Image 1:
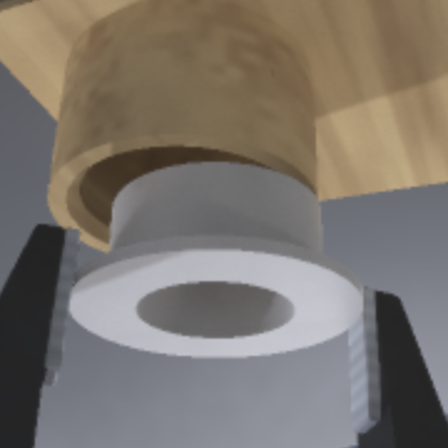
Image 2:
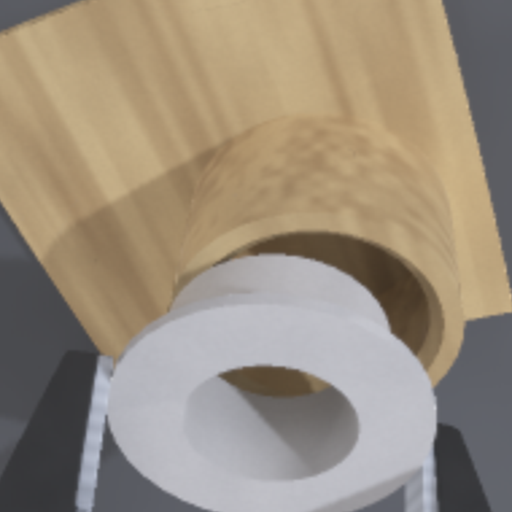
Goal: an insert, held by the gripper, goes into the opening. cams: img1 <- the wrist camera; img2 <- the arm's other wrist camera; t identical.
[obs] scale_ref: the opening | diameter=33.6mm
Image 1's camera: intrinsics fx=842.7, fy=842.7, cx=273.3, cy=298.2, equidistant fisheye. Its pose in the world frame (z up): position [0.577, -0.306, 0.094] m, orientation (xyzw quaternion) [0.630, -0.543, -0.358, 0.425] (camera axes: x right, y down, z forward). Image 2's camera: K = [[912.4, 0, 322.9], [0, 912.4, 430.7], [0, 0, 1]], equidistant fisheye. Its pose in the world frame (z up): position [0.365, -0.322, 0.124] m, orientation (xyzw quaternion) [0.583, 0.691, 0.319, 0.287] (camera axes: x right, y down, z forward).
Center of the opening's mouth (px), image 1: [182, 209]
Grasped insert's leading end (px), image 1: [216, 215]
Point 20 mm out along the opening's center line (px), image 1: [178, 326]
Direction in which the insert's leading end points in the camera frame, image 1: [-0.02, -0.93, 0.37]
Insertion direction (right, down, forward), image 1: [-0.01, -0.92, 0.38]
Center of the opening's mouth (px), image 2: [316, 331]
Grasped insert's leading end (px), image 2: [277, 342]
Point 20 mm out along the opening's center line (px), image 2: [311, 437]
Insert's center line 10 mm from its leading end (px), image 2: [273, 392]
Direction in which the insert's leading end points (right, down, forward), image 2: [0.03, -0.77, 0.64]
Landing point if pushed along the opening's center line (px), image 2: [278, 334]
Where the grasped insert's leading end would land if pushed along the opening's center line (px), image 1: [216, 206]
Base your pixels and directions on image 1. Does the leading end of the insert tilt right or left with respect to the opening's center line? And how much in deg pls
0 degrees
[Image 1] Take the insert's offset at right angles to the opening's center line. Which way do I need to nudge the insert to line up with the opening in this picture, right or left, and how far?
Left, 5 mm
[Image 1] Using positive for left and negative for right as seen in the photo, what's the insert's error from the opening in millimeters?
-5 mm
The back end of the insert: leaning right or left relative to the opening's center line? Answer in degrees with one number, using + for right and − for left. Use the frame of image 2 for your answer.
0
